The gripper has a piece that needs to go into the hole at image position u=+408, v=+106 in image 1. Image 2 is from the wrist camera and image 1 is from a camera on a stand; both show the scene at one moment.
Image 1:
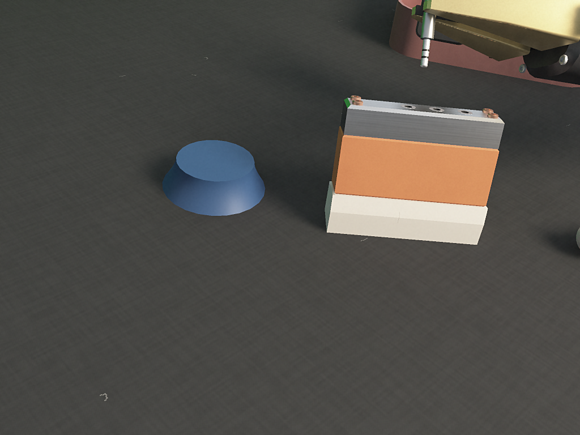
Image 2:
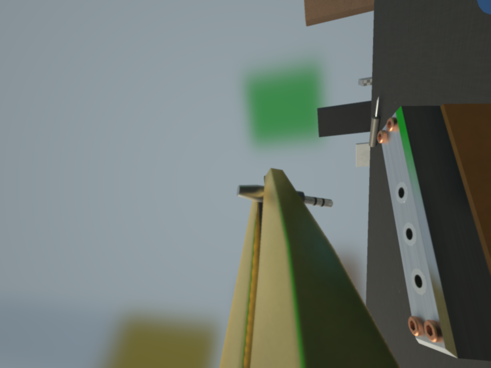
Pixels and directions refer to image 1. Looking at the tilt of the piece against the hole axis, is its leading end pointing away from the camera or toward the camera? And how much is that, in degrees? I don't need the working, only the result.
20 deg toward
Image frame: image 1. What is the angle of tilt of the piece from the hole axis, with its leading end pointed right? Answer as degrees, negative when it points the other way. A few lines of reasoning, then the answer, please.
Leading end at (423, 67)
20 mm back along its center line: (428, 26)
If it were straight, that would be at (431, 26)
The difference has a component of 2.9 px left
At about 2.04 px/mm, that's 2.9 / 2.04 = 1.4 mm
Its back end leans asin(1.4 / 20) = 4° that way, so its leading end points right
So: 4
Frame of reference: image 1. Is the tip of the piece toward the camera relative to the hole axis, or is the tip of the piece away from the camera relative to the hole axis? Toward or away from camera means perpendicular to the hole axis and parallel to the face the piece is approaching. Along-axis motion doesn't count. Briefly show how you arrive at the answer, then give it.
Image 1: leading end at (423, 67), hole at (408, 106)
Image 2: leading end at (331, 203), hole at (401, 192)
Let g be the gap along the axis, d the offset away from image 1's camera, and s the offset to the right in image 1
s ≈ 4.2 mm
In image 1 it looks 20.5 mm out along the axis: 0.97 g + 0.23 d = 20.5
In image 2 it looks 24.6 mm out along the axis: 0.89 g - 0.45 d - 0.06 s = 24.6
Solving: g = 23.3 mm, d = -9.1 mm
So: toward
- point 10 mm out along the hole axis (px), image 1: (411, 88)
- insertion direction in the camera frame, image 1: [-0.11, 0.91, 0.40]
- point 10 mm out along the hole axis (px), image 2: (373, 192)
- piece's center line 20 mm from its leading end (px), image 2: (287, 197)
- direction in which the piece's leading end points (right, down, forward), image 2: [0.96, 0.14, 0.24]
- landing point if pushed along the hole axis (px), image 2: (389, 205)
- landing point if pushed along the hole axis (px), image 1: (415, 111)
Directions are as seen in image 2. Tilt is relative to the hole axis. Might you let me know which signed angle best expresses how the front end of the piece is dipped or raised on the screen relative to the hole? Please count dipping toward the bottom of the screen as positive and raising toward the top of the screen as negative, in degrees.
+6°
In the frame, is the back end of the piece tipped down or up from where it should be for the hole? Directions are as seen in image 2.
up
